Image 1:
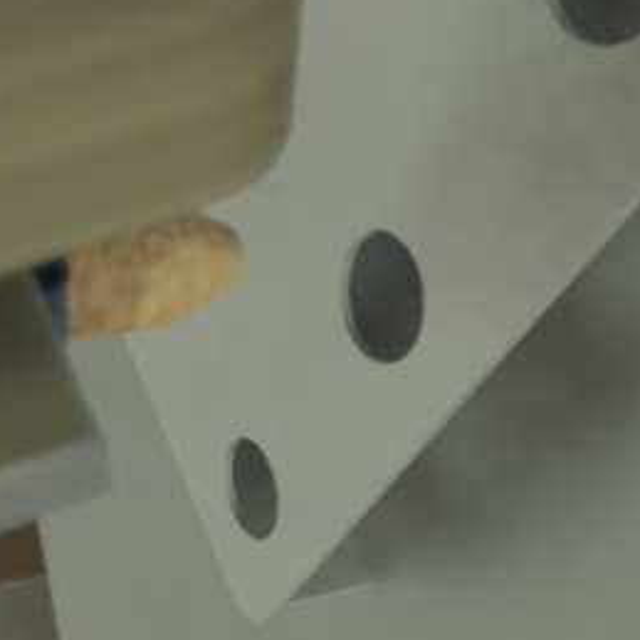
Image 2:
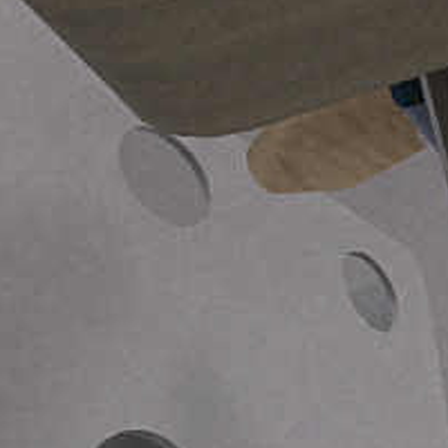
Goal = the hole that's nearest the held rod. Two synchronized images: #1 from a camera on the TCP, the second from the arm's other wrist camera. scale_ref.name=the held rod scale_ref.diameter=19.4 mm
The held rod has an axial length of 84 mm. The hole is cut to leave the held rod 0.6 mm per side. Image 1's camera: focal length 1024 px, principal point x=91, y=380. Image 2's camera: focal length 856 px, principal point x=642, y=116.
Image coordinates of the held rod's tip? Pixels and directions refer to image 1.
x=227, y=255

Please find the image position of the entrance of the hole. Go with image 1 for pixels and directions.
x=379, y=297

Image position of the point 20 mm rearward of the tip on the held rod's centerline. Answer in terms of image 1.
x=105, y=268

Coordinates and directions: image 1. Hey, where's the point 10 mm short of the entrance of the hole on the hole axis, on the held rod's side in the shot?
x=323, y=304

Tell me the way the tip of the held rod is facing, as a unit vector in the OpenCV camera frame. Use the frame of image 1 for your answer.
[0.93, -0.13, 0.35]

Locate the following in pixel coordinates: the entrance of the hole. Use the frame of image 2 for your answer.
x=167, y=175

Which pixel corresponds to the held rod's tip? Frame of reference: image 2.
x=266, y=169

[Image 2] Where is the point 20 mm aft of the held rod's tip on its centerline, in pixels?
x=366, y=114

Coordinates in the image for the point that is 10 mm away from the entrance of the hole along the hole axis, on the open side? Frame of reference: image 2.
x=212, y=149

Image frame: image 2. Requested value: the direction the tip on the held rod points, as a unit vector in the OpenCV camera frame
[-0.88, 0.46, 0.13]

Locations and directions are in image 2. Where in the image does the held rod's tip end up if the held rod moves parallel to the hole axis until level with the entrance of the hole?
x=164, y=226

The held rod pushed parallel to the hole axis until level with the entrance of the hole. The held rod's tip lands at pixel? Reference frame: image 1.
x=346, y=243

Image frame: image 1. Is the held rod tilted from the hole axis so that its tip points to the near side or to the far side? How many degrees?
0°

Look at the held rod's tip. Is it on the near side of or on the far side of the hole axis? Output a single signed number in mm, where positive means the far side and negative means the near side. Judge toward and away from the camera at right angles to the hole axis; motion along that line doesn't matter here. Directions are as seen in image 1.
7.1

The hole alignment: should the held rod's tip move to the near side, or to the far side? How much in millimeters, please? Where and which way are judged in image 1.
near side, 7.1 mm

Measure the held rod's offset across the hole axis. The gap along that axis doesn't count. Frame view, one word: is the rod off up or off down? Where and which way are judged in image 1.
up

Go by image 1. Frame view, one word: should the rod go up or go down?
down
